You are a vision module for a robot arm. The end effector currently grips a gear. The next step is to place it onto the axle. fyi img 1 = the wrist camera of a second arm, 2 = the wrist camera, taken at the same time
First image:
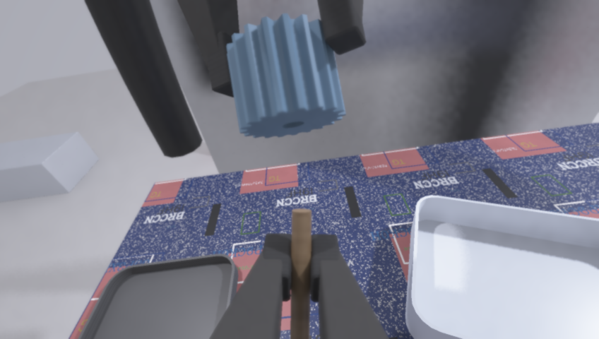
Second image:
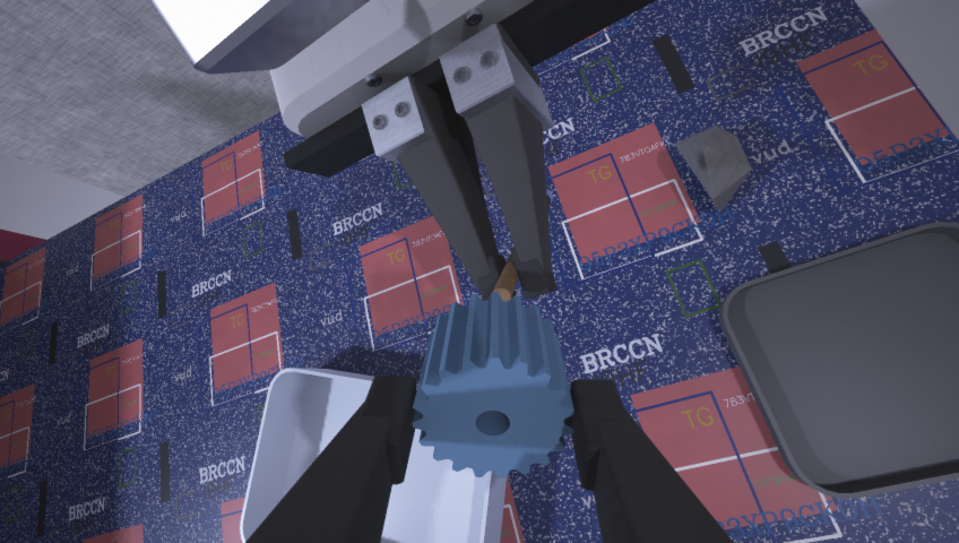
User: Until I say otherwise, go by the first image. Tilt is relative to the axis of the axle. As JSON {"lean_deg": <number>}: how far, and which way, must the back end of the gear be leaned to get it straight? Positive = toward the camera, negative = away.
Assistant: {"lean_deg": 6}

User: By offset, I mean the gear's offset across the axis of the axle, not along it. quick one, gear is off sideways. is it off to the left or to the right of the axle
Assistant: to the left

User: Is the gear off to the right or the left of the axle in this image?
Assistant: The left

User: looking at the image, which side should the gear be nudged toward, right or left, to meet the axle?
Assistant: right

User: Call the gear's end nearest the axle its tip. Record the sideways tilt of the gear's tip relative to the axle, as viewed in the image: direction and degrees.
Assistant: Right, 11°

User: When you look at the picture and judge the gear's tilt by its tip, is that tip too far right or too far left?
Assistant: The tip is too far right.

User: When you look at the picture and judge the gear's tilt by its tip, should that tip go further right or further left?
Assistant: The tip should go further left.

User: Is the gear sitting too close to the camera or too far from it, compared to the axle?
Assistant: Too far

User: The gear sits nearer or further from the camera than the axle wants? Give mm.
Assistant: Further, 1.5 mm.
